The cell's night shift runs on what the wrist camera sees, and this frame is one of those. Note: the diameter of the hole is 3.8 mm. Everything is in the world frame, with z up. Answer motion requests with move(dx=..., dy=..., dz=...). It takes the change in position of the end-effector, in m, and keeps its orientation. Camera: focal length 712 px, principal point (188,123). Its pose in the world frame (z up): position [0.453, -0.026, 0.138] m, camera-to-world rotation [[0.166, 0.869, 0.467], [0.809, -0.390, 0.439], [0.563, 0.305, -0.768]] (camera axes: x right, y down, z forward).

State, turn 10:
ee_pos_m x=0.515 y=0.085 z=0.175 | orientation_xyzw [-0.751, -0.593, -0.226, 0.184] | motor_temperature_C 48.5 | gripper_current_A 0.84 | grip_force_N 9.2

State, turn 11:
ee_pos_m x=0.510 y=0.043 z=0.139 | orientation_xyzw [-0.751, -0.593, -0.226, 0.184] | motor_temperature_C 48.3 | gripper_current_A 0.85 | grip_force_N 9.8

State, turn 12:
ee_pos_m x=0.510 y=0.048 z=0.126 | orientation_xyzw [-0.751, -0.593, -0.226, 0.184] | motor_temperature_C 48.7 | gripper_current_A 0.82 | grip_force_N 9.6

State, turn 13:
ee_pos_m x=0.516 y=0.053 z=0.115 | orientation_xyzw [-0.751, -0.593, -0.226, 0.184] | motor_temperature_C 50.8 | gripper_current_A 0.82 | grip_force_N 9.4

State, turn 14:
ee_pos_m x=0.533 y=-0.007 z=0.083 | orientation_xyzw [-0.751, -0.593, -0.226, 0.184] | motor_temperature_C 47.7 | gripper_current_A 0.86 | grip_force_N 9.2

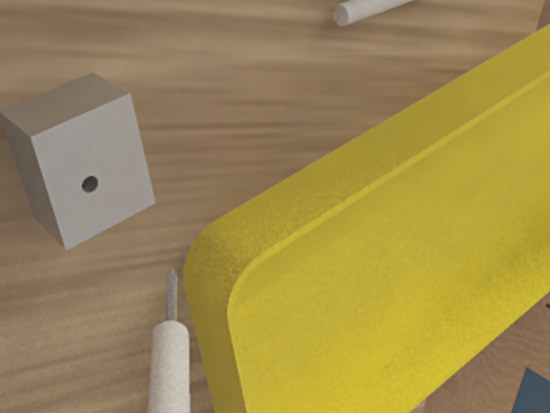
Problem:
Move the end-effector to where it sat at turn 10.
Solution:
move(dx=-0.018, dy=0.092, dz=0.092)

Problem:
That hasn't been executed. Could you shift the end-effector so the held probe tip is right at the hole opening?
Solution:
move(dx=-0.011, dy=-0.003, dz=-0.023)

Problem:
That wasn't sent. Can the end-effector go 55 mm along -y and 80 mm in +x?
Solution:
move(dx=0.080, dy=-0.055, dz=0.000)
